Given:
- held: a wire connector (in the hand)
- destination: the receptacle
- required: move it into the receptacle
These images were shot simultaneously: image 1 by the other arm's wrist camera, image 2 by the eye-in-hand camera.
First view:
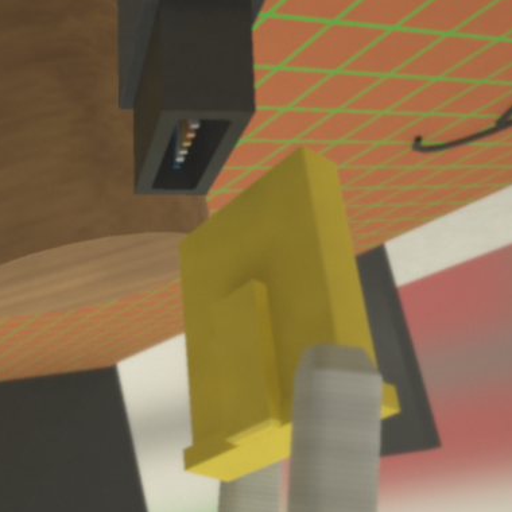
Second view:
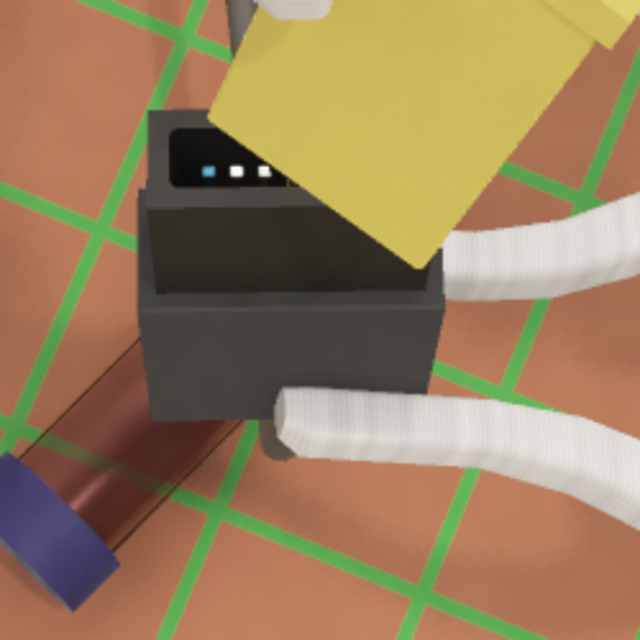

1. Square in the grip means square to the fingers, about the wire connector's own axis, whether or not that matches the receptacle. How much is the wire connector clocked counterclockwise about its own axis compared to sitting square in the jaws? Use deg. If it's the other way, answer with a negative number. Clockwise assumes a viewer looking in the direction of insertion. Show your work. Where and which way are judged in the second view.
Across its leading end, its midline runs from [220, 99] to [432, 251]
Square in the fingers, that would run from [204, 149] to [444, 201]
So it's rolled about 29° clockwise
So: -29
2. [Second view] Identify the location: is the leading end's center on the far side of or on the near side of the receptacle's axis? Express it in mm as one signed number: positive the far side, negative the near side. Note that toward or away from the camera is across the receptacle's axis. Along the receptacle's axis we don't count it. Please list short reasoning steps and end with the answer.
The second view: leading end at [327, 176], receptacle at [293, 156]
The first view: leading end at [251, 204], receptacle at [187, 158]
Let g be the gap along the axis, d the offset away from the second view's camera, and s the offset to the right in the second view
s ≈ 2.4 mm
In the second view it looks -1.1 mm out along the axis: 0.6 g + 0.8 d - 0.01 s = -1.1
In the first view it looks 4.6 mm out along the axis: 0.92 g - 0.1 d - 0.37 s = 4.6
Solving: g = 5.4 mm, d = -5.4 mm
So: -5.4
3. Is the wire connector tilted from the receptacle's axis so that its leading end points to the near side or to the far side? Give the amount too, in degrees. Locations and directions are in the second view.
3 degrees to the near side
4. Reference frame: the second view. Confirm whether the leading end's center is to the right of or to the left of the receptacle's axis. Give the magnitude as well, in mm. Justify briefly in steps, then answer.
Leading end at [327, 176], receptacle at [293, 156]
Gap along the axis ≈ 5.4 mm
Pushed straight in, it lands at [324, 225]
Its miss has a component of 34.6 px right
Scale that way ≈ 14.33 px/mm
Offset = 34.6 / 14.33 = 2.4 mm
So: 2.4 mm right
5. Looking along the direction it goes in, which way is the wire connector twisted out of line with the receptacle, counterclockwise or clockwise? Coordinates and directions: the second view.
It's twisted 30° clockwise out of line.
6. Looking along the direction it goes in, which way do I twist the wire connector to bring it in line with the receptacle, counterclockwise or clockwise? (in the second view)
Twist it 30° counterclockwise.
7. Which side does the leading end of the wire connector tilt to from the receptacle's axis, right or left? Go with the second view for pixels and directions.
Left
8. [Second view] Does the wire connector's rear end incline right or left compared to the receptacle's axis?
Right
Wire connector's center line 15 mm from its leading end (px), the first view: [268, 342]
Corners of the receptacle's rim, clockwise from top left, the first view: [177, 118], [233, 119], [195, 190], [150, 189]
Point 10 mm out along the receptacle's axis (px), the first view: [189, 256]
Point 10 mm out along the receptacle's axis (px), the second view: [296, 56]
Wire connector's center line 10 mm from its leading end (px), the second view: [389, 73]
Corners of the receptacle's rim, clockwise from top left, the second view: [169, 128], [415, 125], [418, 185], [169, 188]
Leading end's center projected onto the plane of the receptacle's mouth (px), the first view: [248, 150]
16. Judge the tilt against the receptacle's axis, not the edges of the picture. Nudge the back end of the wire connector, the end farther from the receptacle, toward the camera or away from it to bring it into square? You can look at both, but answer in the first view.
Away from it
